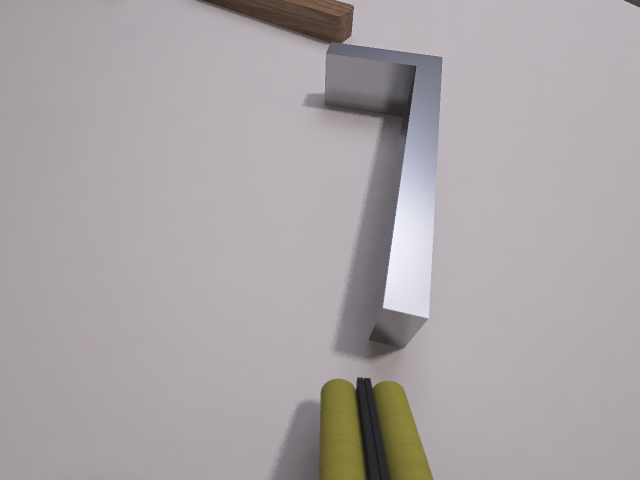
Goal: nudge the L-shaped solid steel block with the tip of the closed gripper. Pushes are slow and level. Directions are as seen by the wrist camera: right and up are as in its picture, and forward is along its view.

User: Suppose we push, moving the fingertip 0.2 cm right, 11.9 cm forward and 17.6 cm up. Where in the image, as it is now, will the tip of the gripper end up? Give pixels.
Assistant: (343, 59)

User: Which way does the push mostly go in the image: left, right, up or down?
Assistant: up

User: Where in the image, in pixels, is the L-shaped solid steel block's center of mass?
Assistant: (399, 145)

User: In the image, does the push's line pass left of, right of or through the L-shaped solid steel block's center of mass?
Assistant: Left of it

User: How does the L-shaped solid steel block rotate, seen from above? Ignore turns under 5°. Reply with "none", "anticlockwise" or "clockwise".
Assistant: clockwise

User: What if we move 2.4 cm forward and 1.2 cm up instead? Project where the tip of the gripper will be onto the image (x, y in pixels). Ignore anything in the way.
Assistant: (354, 335)
